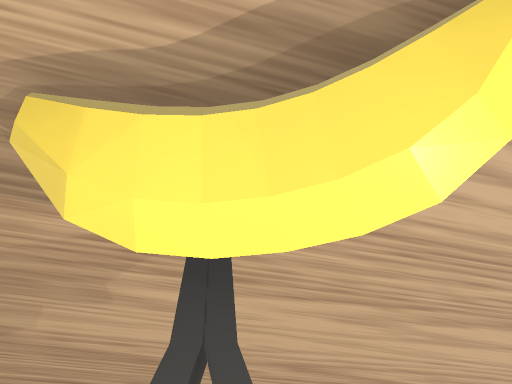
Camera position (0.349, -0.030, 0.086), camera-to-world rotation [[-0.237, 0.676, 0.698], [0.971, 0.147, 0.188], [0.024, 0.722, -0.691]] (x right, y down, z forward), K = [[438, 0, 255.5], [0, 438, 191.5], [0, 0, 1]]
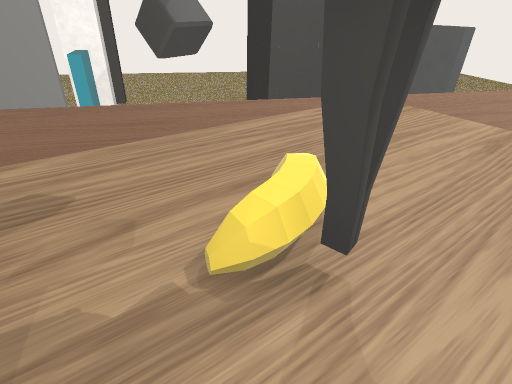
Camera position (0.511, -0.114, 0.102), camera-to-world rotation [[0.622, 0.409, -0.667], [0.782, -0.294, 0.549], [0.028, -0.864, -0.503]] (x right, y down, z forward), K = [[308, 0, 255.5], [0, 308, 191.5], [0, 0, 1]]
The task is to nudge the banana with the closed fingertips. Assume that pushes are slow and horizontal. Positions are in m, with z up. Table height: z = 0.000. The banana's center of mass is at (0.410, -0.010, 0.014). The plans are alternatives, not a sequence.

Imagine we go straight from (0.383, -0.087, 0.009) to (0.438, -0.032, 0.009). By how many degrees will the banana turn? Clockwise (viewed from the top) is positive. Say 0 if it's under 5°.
-39

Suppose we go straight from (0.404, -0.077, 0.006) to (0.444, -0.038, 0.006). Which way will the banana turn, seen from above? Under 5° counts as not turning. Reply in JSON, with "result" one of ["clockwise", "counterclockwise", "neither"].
{"result": "counterclockwise"}

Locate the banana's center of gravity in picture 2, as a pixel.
(284, 199)

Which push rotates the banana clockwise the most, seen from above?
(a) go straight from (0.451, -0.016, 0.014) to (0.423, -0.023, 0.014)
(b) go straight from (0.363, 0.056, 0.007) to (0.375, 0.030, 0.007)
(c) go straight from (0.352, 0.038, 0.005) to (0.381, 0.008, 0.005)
(a)
